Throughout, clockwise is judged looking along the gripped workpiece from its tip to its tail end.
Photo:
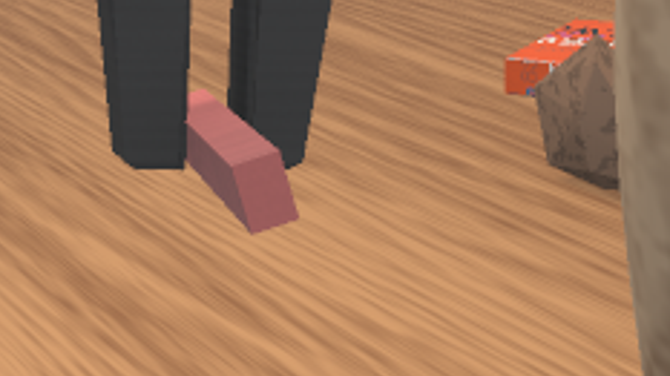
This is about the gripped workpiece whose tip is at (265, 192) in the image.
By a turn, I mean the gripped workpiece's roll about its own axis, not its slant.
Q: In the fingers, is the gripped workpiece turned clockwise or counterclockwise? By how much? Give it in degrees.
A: Counterclockwise, 19.2 deg

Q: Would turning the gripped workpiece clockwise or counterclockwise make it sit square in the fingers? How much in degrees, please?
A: Clockwise, 19.2 deg
